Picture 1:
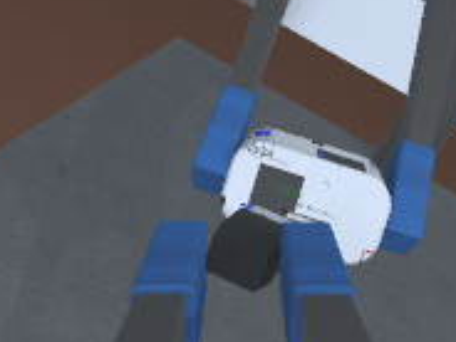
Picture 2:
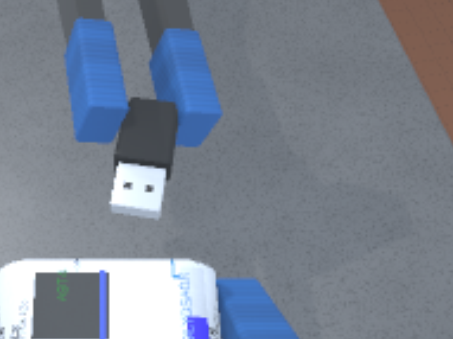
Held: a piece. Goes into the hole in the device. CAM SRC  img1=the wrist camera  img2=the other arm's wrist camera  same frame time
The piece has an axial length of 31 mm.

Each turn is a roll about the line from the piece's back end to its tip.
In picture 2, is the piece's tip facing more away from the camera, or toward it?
toward
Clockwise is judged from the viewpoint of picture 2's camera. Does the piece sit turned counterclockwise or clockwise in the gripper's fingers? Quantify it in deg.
counterclockwise, 18°
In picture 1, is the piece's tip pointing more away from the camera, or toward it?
away
